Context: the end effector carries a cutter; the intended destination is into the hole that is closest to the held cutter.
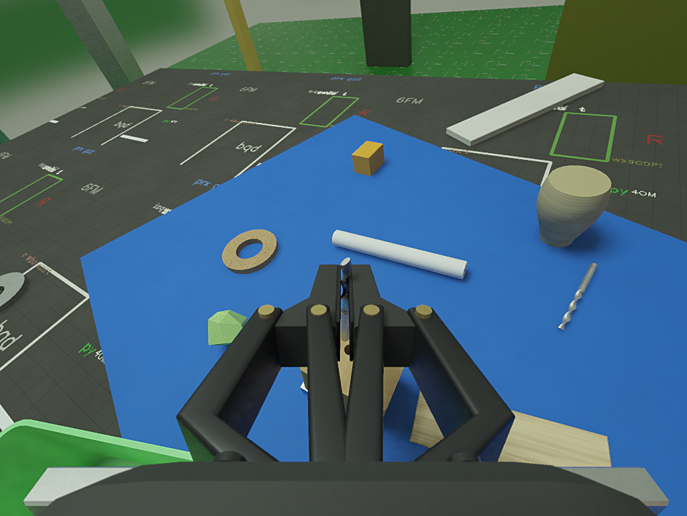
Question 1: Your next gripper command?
Shift the cutter 2.7 mm right and 0.8 mm farther from the camera. Then push it straight in.

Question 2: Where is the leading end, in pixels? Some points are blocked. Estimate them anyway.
[344, 337]

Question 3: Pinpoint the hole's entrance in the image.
[349, 349]

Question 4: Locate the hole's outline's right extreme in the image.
[355, 350]

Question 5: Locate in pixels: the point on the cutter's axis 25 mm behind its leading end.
[345, 312]

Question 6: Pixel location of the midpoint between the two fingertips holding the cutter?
[344, 282]

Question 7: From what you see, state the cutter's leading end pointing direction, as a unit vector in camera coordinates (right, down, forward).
[0.00, 0.61, 0.79]

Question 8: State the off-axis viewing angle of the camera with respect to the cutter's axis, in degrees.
24

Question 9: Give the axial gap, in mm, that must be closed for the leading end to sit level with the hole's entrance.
16.0 mm

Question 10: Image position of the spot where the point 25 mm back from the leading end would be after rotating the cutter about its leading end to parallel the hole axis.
[345, 312]

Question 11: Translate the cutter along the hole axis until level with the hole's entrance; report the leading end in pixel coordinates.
[344, 350]

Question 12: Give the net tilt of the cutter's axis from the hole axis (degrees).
1
